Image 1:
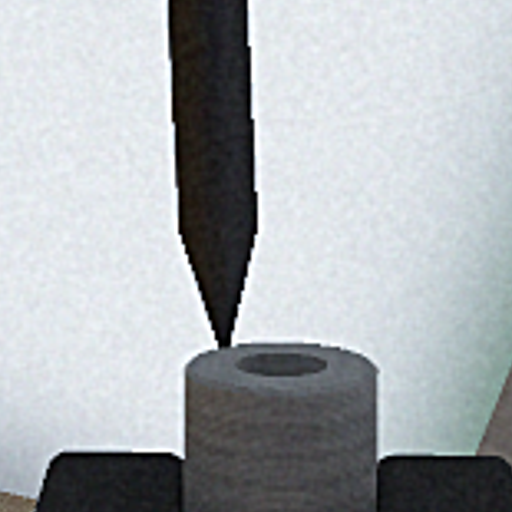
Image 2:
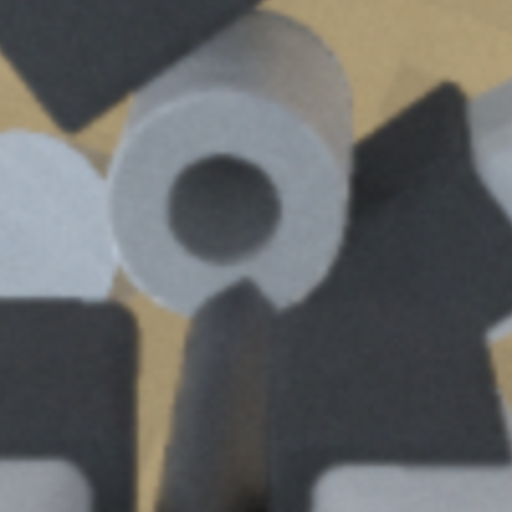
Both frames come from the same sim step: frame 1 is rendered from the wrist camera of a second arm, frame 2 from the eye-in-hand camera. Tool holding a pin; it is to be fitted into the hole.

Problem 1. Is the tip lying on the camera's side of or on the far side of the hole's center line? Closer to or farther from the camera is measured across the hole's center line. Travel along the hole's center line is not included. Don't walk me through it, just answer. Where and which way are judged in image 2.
far side

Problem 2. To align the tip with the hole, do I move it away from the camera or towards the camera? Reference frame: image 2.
towards
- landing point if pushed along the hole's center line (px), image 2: (246, 278)
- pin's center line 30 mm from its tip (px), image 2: (214, 494)
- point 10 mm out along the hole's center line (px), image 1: (282, 229)
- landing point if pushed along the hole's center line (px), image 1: (224, 359)

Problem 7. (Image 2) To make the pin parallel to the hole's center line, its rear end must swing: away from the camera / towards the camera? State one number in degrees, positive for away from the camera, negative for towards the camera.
-4

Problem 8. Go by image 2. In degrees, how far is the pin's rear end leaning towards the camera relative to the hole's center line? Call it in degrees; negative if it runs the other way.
-4
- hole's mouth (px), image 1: (280, 364)
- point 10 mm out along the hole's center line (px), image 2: (213, 259)
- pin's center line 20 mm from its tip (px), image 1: (210, 74)
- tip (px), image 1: (224, 347)
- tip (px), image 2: (246, 283)
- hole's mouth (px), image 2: (223, 210)
